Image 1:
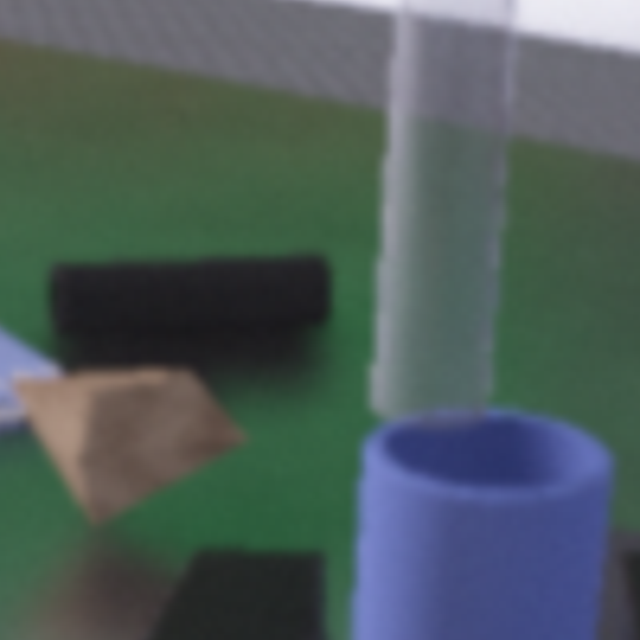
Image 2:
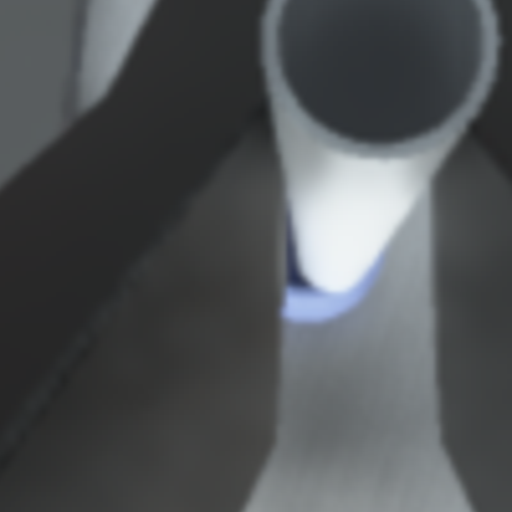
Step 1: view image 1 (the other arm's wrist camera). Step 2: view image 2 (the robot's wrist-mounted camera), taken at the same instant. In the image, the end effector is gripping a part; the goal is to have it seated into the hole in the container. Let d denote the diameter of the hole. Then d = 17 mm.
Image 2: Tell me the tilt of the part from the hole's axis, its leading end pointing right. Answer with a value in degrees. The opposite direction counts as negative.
0
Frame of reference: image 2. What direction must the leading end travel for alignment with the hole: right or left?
Left
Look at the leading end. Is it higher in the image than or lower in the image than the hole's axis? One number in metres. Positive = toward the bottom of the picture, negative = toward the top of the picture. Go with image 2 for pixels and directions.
+0.0043
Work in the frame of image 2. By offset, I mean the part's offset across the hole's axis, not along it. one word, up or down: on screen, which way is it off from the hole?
down
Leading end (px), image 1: [430, 408]
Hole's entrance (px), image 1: [489, 450]
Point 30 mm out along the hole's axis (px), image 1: [518, 80]
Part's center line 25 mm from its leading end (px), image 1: [451, 93]
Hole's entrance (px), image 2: [307, 219]
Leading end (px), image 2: [334, 253]
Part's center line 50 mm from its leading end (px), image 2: [339, 228]
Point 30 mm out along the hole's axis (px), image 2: [306, 201]
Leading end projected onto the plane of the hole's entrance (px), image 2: [333, 255]
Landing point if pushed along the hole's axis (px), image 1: [426, 456]
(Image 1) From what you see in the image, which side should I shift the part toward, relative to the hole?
The right
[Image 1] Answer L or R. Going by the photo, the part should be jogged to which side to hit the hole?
R
